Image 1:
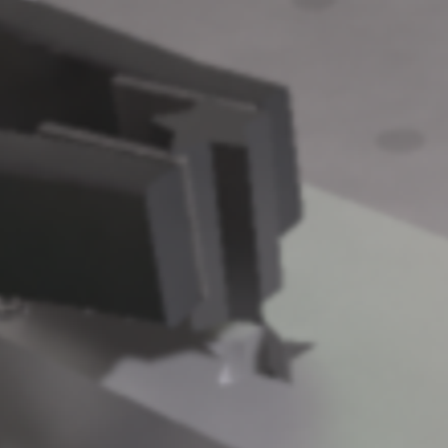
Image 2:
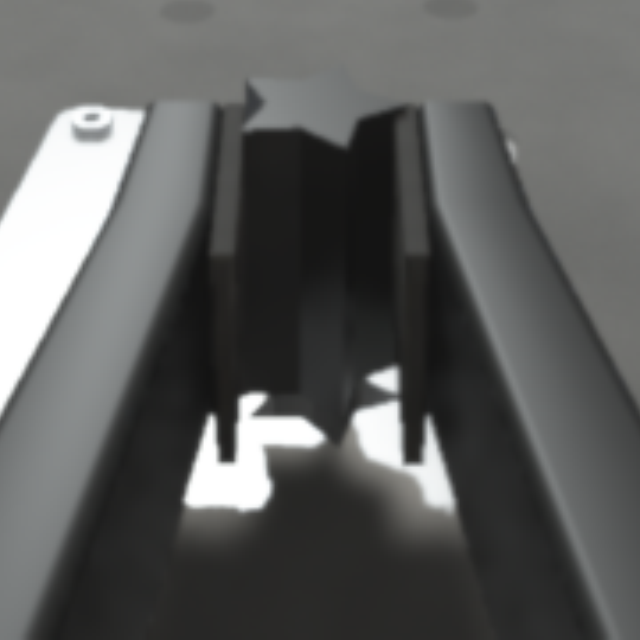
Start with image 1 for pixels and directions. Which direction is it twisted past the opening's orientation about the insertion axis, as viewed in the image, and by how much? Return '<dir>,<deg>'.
counterclockwise,7

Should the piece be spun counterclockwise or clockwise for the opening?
Clockwise

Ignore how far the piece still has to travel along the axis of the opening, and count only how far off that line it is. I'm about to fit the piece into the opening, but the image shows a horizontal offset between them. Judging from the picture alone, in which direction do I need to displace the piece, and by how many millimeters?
Right, 4.0 mm.

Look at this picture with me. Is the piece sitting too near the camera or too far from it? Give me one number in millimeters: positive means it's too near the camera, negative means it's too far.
-4.0 mm
